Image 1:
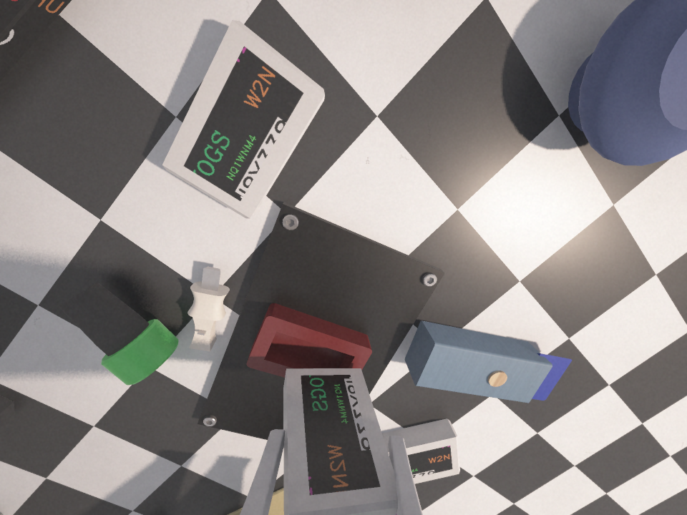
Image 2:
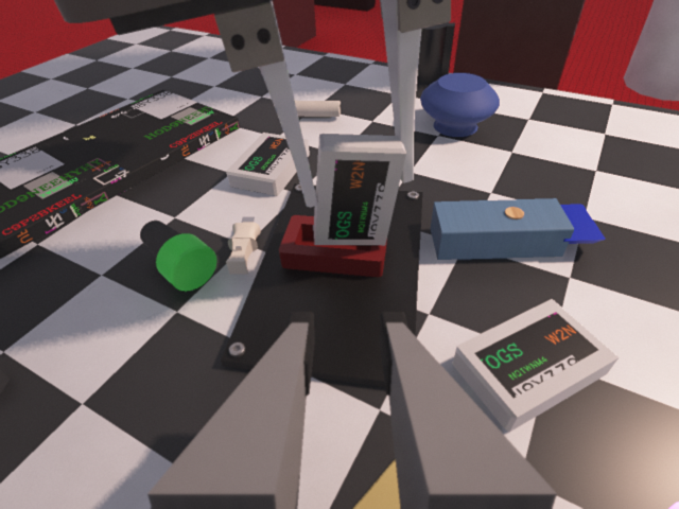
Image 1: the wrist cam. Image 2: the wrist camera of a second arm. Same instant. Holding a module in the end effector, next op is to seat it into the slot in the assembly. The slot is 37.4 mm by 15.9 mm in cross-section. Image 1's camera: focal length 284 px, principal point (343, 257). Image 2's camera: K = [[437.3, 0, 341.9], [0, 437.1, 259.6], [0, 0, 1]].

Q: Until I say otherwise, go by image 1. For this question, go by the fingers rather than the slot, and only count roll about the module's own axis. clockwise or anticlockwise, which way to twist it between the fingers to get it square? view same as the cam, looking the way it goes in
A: anticlockwise

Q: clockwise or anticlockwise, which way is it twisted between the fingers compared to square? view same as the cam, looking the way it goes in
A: clockwise

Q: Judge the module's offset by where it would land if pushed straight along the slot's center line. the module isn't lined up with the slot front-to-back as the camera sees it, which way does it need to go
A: forward, toward the camera

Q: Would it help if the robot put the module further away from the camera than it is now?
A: No

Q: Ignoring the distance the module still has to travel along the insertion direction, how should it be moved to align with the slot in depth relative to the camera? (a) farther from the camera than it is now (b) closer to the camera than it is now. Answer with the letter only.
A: b

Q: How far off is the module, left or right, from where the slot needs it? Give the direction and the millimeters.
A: 6 mm right

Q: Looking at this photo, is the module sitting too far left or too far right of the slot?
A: It's sitting too far right.

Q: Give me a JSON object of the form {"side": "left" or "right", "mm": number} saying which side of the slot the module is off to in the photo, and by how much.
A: {"side": "right", "mm": 6}

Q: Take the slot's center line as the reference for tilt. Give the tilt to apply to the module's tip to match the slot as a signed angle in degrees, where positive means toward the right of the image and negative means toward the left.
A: +6°

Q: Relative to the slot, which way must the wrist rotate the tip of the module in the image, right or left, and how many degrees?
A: Right, 6 degrees

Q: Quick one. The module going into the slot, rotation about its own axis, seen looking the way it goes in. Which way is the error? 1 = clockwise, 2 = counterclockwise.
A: 2

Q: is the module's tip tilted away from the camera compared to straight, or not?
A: no

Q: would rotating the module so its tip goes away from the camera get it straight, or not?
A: yes
